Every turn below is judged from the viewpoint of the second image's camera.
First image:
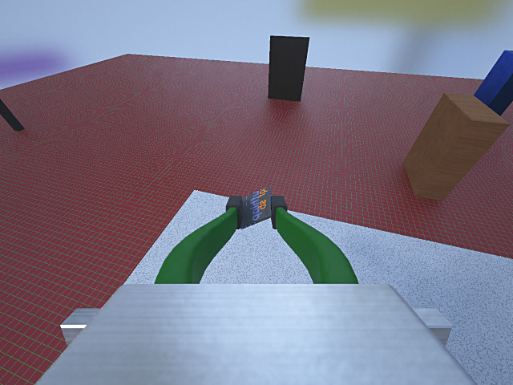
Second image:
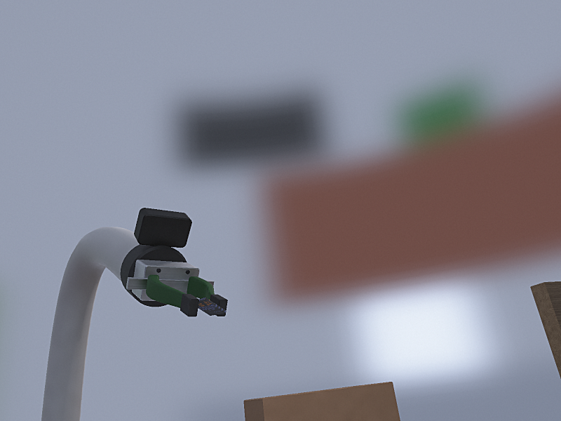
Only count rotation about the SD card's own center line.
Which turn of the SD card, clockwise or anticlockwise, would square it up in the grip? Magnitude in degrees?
30° anticlockwise
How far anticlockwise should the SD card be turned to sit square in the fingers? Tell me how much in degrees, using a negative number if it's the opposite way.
30
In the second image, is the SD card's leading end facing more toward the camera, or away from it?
toward
